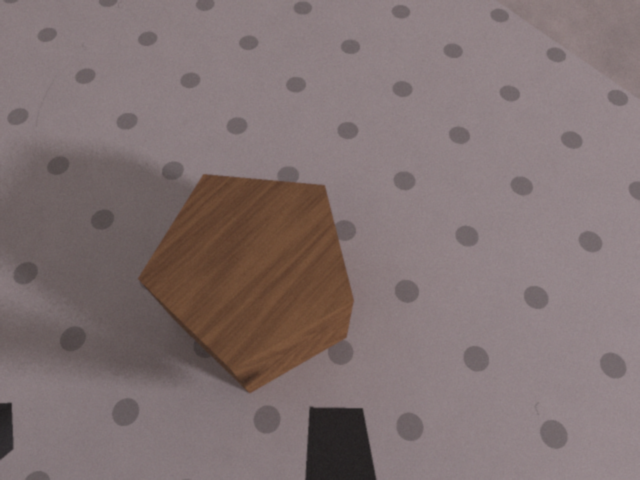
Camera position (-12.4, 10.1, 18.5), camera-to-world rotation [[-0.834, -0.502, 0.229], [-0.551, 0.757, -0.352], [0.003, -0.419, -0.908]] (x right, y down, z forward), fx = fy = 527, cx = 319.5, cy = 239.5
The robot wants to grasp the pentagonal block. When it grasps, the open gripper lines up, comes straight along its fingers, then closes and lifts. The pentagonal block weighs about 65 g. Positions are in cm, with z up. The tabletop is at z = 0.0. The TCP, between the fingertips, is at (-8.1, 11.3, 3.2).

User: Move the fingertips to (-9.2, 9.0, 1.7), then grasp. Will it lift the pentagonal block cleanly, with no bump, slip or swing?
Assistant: No
